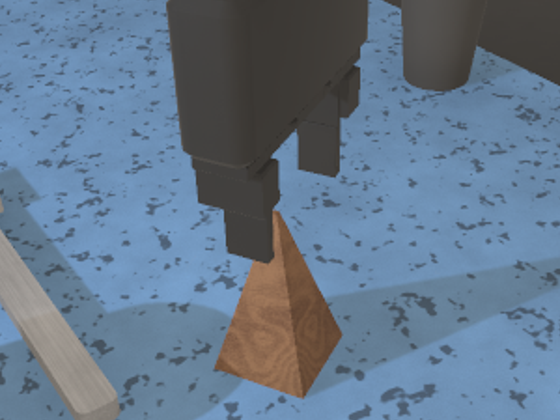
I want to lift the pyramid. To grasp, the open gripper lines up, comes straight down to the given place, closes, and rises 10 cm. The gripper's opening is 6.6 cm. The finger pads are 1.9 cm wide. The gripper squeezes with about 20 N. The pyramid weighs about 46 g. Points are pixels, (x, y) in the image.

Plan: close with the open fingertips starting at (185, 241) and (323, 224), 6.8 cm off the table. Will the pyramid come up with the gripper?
No
